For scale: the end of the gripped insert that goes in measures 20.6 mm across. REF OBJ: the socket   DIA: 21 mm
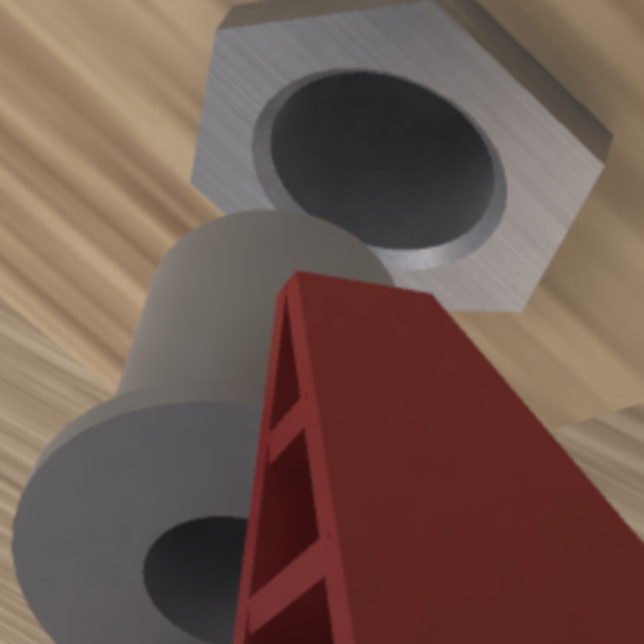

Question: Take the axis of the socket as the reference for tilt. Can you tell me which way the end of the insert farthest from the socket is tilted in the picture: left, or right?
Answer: Right

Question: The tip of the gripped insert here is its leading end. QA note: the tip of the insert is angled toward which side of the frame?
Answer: Left

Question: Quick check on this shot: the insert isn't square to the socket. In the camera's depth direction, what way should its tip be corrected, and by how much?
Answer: Toward the camera, 19°

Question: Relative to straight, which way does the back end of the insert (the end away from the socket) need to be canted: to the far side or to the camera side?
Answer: Far side

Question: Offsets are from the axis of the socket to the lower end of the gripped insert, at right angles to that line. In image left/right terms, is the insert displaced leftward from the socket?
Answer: Yes
